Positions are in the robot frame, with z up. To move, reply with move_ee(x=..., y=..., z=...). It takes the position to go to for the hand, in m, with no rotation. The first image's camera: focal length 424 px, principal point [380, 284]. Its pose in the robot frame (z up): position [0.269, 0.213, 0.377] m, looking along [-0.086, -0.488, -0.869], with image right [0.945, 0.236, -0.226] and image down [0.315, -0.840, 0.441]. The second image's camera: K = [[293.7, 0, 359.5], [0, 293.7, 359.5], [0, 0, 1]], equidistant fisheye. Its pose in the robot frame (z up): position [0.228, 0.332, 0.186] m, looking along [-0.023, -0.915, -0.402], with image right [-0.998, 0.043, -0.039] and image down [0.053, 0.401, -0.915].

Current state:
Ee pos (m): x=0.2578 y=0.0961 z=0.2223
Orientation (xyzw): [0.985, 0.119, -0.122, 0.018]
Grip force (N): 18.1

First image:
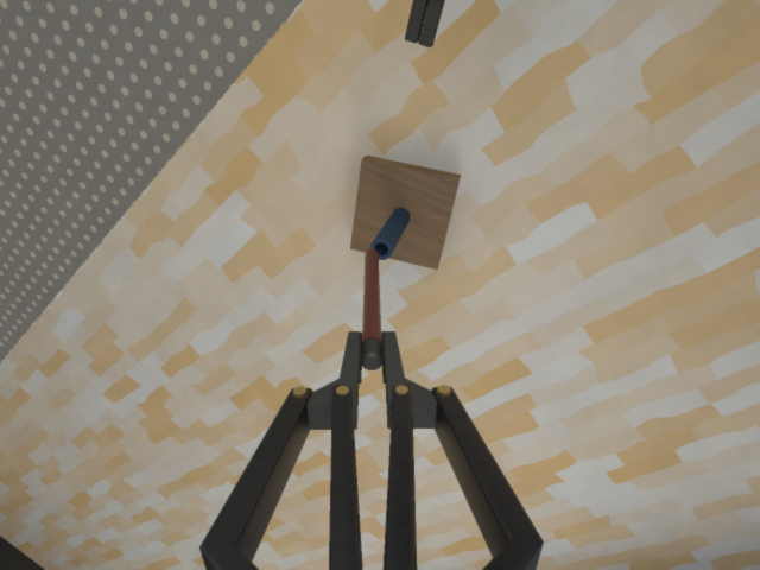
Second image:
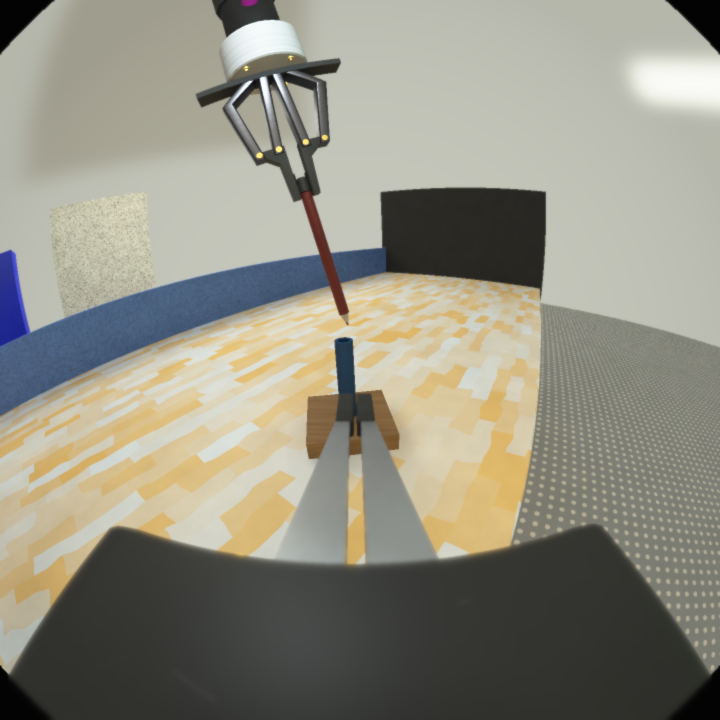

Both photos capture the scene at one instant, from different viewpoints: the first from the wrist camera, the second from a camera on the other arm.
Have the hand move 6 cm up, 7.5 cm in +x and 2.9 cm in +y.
move_ee(x=0.3328, y=0.1251, z=0.2823)

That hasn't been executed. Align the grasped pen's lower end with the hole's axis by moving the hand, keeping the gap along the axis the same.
move_ee(x=0.2627, y=0.0904, z=0.2223)

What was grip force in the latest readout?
18.1 N
